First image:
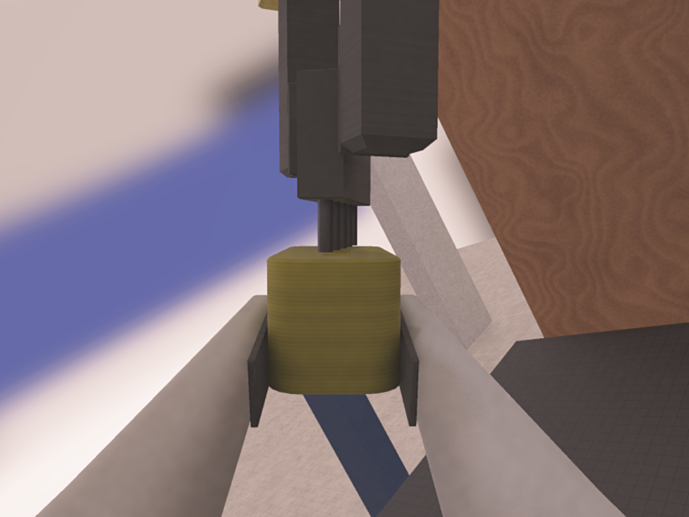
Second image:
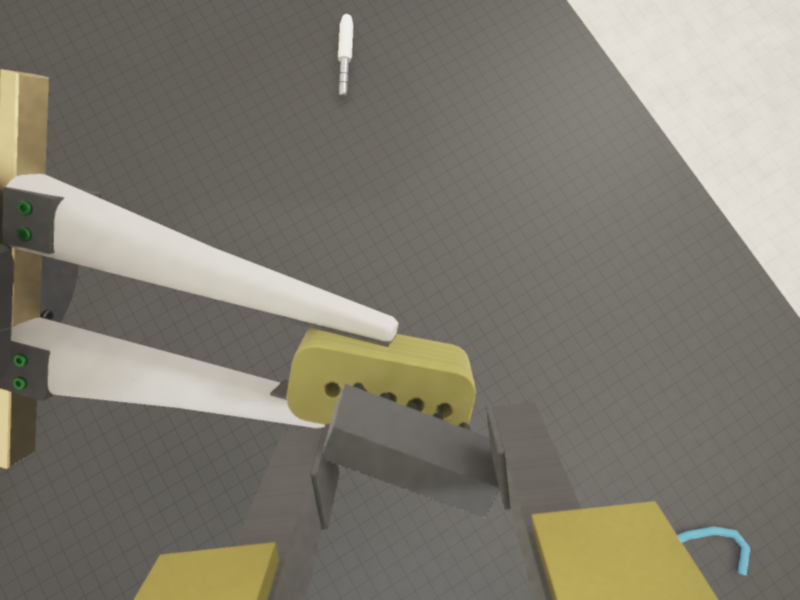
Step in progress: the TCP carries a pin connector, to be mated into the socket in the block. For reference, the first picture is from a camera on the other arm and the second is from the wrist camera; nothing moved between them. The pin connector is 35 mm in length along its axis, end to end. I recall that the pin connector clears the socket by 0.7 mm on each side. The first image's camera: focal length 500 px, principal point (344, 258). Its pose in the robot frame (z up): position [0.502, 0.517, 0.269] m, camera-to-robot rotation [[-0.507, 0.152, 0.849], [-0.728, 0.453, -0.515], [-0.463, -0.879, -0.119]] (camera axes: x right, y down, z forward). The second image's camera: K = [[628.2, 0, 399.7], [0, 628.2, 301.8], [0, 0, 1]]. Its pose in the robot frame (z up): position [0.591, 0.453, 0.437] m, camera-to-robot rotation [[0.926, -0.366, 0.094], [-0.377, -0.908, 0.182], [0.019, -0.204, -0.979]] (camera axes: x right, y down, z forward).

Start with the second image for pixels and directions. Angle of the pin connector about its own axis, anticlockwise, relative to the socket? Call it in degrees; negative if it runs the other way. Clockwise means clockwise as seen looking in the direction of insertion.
-10.9
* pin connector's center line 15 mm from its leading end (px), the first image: (340, 183)
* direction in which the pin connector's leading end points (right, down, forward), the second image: [0.02, -0.27, 0.96]
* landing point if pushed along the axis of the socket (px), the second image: (411, 407)
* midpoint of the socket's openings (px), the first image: (337, 250)
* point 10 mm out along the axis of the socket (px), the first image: (337, 204)
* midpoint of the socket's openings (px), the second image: (388, 401)
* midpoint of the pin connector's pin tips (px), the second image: (411, 407)
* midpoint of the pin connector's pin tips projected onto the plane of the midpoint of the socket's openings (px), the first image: (340, 248)
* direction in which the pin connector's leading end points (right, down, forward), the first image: [0.00, 1.00, 0.07]
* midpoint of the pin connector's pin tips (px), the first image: (340, 248)
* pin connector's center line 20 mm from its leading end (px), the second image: (411, 442)
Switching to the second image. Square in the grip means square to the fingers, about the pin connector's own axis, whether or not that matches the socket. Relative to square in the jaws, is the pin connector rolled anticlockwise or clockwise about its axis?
clockwise
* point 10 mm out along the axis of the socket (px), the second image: (387, 417)
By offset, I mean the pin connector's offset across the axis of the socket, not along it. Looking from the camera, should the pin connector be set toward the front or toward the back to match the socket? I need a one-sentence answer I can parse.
It should be set toward the front.
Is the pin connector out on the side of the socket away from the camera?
Yes
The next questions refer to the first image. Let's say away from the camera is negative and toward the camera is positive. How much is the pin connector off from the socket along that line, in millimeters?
-6.7 mm
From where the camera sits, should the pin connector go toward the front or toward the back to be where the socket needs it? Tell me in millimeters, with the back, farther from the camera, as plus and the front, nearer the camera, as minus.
-6.7 mm
